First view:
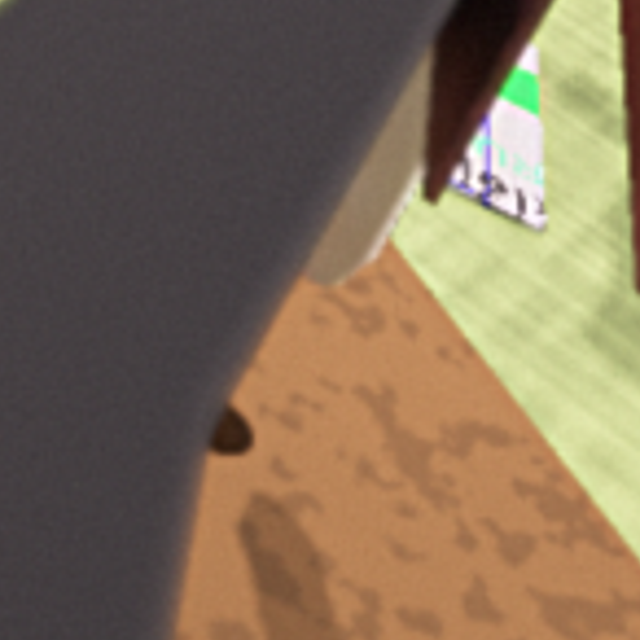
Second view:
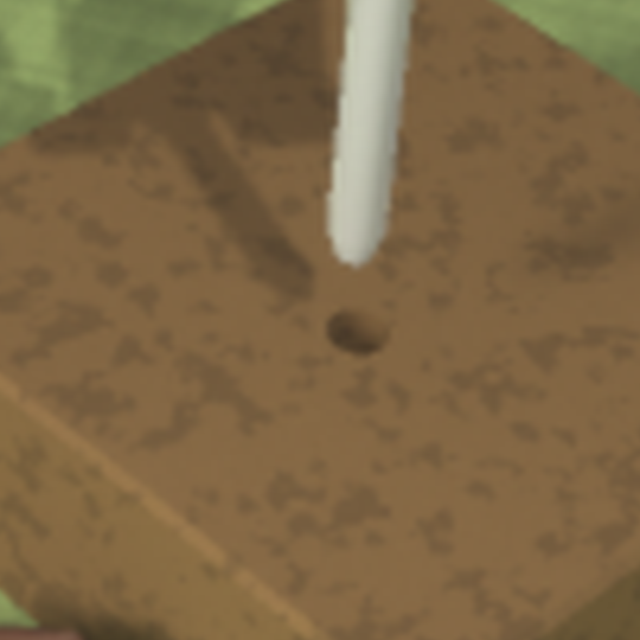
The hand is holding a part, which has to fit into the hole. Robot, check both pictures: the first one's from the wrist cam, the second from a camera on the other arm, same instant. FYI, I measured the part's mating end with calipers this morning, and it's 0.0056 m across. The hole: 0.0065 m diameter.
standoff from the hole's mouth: 12.4 mm
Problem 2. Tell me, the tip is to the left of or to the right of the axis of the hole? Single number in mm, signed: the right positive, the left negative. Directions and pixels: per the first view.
+1.5
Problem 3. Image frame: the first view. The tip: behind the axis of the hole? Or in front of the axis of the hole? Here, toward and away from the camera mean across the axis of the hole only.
behind
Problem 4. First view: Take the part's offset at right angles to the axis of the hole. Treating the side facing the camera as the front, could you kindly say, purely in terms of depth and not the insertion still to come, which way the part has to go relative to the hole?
Toward the front
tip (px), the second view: [354, 254]
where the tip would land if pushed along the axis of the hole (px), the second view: [341, 345]
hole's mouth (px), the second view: [357, 332]
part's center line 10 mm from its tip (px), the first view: [384, 157]
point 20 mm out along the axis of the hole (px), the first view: [344, 178]
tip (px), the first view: [320, 269]
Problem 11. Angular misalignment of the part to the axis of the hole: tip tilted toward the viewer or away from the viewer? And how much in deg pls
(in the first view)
8° away
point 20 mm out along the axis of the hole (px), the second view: [378, 182]
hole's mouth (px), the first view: [211, 422]
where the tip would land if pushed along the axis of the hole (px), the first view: [239, 417]
